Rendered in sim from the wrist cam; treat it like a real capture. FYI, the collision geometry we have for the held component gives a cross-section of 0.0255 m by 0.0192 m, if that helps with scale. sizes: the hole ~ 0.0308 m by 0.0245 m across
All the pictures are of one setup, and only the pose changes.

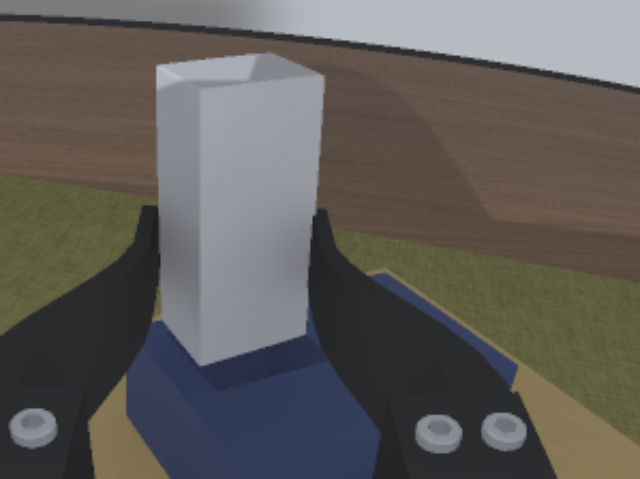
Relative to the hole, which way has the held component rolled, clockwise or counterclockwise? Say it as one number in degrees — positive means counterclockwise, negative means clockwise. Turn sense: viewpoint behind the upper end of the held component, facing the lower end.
-2

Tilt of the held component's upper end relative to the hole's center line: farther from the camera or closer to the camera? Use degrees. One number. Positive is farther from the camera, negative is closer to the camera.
-3

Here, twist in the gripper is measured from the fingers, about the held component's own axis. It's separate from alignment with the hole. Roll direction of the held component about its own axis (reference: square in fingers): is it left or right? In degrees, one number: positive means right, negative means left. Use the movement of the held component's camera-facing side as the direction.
28
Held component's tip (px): [232, 328]
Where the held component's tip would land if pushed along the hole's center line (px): [229, 356]
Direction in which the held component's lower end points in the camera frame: [-0.02, 0.88, 0.47]
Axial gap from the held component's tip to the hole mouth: 8 mm

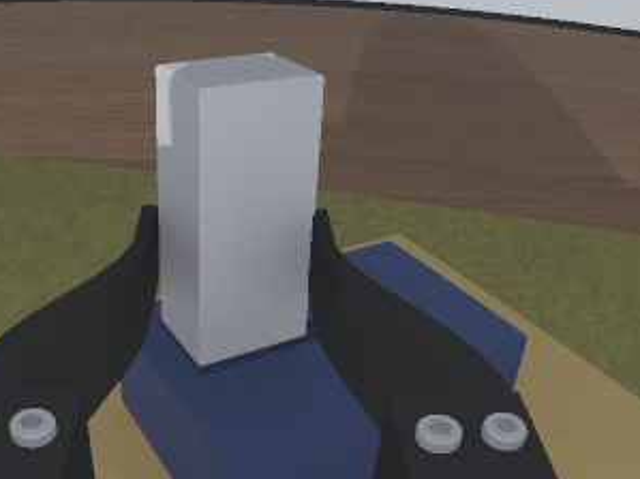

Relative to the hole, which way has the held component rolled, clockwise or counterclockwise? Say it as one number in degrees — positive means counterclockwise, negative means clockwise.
0

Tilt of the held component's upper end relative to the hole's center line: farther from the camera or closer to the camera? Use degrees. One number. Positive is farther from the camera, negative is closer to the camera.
0

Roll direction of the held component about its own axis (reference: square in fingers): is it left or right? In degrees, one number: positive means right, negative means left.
28
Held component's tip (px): [232, 328]
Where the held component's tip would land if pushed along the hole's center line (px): [232, 329]
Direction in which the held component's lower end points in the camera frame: [-0.02, 0.88, 0.47]
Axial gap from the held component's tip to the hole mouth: 0 mm

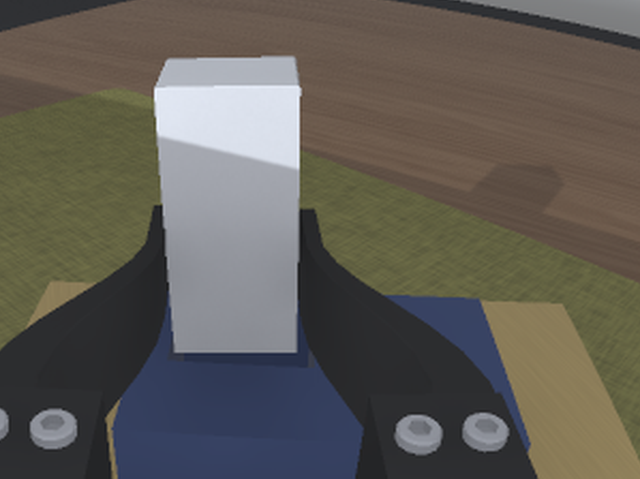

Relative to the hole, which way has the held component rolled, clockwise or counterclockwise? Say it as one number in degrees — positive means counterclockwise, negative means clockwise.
2

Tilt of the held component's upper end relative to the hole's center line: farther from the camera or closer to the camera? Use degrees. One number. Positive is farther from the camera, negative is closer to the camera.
-1

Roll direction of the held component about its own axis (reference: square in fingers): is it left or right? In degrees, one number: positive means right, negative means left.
-2
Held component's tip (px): [236, 327]
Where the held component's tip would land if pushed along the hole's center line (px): [236, 330]
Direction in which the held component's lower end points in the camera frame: [0.03, 0.87, 0.50]
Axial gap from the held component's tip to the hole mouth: 1 mm

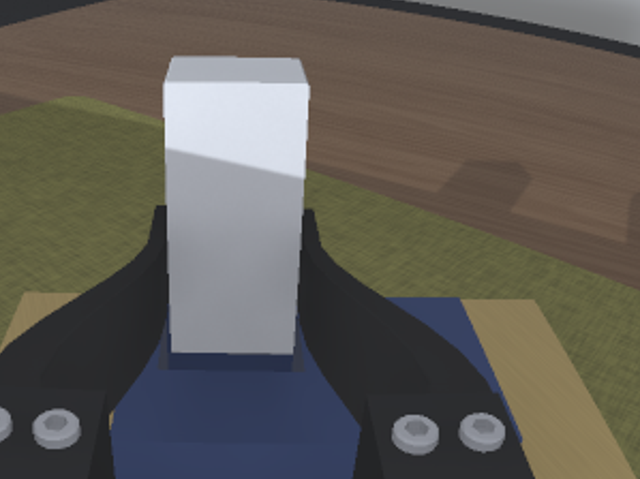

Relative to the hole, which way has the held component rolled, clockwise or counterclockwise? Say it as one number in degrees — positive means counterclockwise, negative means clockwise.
0

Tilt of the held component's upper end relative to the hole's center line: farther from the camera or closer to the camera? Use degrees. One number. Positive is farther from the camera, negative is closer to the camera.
0

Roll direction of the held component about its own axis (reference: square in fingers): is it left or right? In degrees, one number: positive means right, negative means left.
0
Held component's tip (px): [232, 328]
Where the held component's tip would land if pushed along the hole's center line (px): [232, 336]
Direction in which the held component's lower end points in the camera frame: [-0.01, 0.88, 0.48]
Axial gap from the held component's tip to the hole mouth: 2 mm

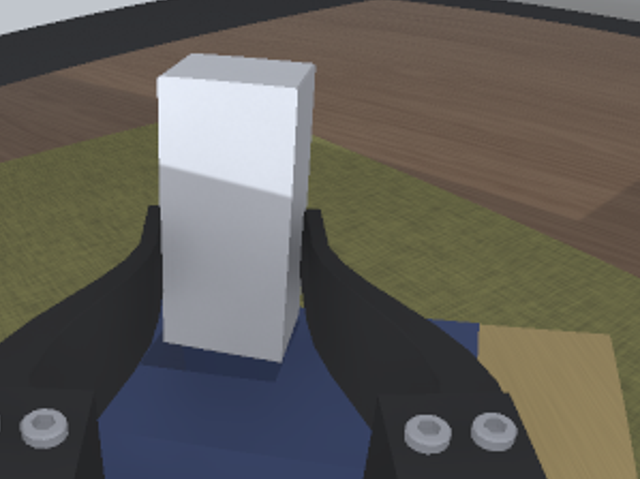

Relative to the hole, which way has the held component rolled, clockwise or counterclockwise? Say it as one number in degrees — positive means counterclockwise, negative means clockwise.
2

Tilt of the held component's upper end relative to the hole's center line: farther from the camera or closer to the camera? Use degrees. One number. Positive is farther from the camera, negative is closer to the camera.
-2

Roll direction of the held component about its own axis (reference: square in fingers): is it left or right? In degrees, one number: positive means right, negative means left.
-15
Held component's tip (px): [233, 328]
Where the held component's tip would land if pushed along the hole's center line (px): [234, 347]
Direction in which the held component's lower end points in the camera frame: [-0.02, 0.88, 0.47]
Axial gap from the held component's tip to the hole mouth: 5 mm

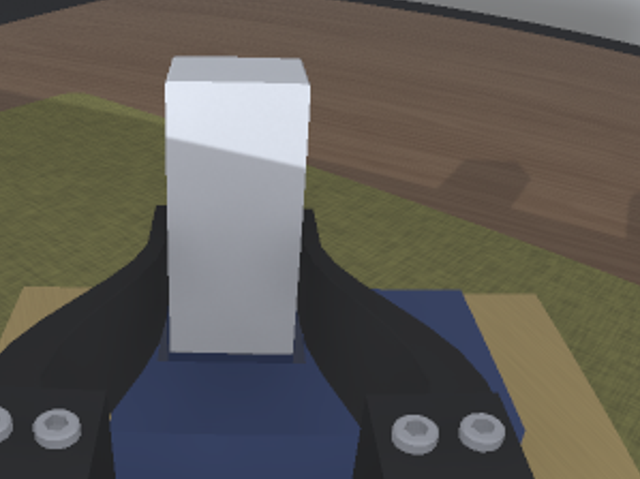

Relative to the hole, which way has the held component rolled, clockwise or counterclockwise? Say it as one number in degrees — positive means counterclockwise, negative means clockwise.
0

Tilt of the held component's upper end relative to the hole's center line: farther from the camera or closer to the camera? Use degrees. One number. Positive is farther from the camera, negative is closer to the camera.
0

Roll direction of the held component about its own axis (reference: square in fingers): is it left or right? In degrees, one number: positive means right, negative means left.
0
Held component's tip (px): [231, 328]
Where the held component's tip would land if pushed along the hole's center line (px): [231, 329]
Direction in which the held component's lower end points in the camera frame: [-0.02, 0.88, 0.47]
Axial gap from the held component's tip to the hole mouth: 0 mm

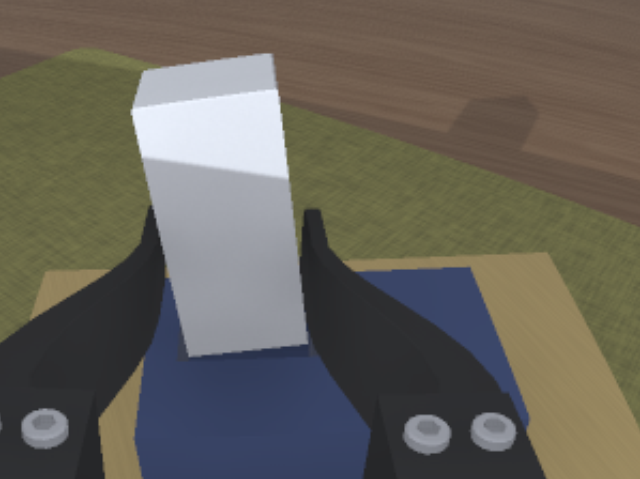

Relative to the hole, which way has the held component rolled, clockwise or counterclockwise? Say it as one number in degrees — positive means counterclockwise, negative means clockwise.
0

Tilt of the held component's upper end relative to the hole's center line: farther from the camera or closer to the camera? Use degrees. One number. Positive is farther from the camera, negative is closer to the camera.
0

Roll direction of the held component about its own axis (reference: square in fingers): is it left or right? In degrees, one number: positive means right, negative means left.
0
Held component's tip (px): [247, 322]
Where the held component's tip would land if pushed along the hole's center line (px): [248, 332]
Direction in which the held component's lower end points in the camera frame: [0.14, 0.82, 0.56]
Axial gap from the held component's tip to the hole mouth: 3 mm

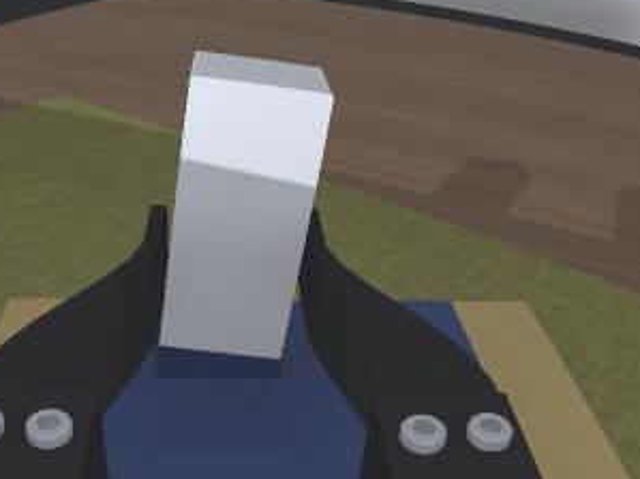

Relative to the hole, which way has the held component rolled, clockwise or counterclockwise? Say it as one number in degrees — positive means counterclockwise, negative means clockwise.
-1

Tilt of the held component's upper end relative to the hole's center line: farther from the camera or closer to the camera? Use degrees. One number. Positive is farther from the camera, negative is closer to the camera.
0

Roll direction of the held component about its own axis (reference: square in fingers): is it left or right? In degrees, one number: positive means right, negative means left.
0
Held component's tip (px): [220, 327]
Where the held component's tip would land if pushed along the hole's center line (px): [220, 335]
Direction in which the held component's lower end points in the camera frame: [-0.14, 0.87, 0.47]
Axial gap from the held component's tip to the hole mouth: 2 mm
